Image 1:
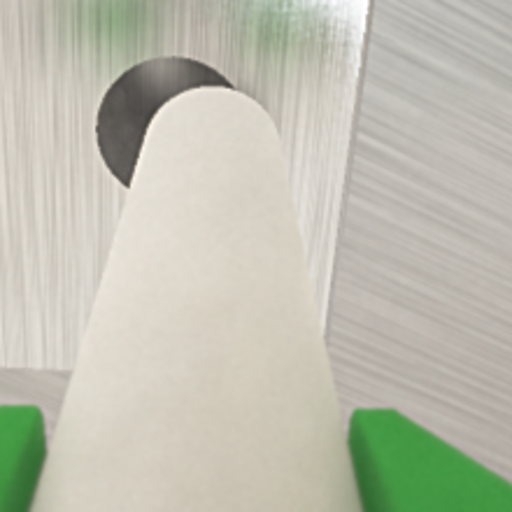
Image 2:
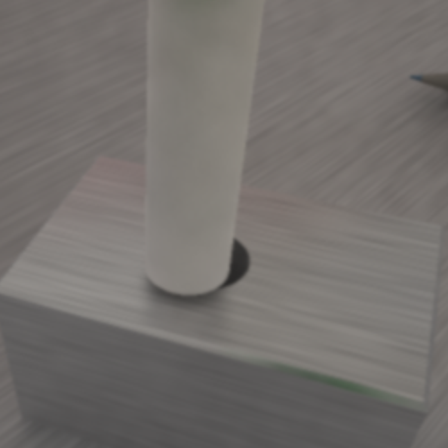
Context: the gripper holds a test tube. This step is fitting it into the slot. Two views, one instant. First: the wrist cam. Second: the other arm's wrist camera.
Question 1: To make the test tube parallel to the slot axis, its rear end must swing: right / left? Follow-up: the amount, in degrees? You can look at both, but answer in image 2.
left, 1.1°

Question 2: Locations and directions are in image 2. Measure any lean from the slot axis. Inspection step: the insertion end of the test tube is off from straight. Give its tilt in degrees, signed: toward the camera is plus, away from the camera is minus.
1.6°

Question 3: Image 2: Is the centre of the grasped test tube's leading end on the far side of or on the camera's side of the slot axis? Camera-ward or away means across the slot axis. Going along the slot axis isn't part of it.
camera's side

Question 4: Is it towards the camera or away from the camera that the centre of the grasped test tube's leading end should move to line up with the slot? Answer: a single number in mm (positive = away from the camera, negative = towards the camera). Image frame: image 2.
5.6

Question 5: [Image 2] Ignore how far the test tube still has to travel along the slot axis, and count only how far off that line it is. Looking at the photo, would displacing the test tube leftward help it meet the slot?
No
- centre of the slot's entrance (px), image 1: x=171, y=132
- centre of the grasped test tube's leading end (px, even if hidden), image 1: x=211, y=152
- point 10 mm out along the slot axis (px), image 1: x=169, y=152
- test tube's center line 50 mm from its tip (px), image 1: x=205, y=305
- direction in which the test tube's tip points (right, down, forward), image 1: [0.06, -0.39, 0.92]
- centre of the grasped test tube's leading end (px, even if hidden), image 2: x=186, y=269
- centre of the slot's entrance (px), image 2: x=204, y=258
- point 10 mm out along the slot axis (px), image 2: x=206, y=229
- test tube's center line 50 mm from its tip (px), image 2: x=199, y=89
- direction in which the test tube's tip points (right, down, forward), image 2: [-0.01, 0.73, 0.68]
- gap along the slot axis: 0.7 mm
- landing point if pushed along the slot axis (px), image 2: x=186, y=271
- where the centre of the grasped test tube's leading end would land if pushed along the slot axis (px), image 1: x=211, y=150

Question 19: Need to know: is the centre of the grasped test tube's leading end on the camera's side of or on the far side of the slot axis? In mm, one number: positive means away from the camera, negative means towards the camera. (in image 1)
3.0

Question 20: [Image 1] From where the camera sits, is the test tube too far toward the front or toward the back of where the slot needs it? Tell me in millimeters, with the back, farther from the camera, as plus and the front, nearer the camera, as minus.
+3.0 mm
